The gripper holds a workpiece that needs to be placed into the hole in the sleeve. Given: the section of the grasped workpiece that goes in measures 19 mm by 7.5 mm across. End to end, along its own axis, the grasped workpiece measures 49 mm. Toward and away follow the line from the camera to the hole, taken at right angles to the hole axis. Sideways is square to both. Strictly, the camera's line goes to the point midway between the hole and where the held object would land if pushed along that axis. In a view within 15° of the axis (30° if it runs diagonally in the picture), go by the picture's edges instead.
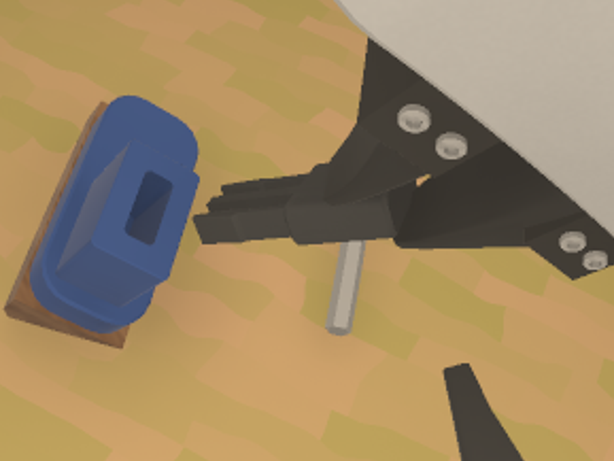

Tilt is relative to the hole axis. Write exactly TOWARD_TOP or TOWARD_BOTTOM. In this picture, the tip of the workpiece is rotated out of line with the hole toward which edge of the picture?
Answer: TOWARD_TOP

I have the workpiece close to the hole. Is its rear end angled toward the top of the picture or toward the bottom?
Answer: Bottom

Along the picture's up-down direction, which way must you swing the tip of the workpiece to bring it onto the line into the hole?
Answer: Downward

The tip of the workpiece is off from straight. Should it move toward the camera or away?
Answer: away

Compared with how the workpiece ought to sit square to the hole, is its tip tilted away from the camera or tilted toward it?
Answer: Toward it

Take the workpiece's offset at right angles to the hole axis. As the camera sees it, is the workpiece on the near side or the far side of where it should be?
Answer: the far side

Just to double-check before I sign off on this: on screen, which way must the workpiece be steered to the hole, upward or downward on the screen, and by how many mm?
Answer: Upward, 11.1 mm

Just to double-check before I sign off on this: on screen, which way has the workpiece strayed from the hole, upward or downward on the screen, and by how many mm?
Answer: Downward, 11.1 mm

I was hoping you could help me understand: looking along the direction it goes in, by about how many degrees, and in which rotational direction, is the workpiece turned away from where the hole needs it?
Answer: 26° clockwise

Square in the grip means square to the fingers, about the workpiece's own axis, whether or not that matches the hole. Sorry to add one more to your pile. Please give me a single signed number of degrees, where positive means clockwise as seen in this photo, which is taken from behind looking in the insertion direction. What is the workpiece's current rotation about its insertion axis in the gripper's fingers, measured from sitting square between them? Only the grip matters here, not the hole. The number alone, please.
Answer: 26
